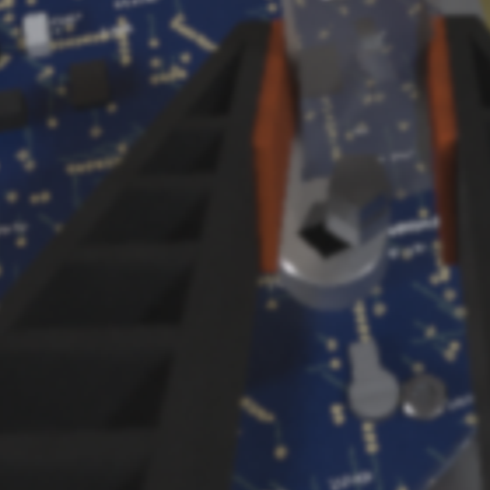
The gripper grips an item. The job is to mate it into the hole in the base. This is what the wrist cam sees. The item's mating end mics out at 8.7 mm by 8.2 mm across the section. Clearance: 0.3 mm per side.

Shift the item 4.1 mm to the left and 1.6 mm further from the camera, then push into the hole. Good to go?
No. Swing the item's tail end 2.9° nearer to the camera, pivoting on its leading end. Roll it 8.0° clockwise, as seen from its tail end. Then make that move, and guide it straight in.
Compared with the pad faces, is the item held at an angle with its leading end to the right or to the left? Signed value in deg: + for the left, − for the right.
2.1
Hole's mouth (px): [329, 228]
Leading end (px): [358, 219]
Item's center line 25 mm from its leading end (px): [359, 127]
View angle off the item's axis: 27.2°
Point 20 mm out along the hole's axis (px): [325, 165]
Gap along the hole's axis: 5.8 mm
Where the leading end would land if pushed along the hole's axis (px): [359, 237]
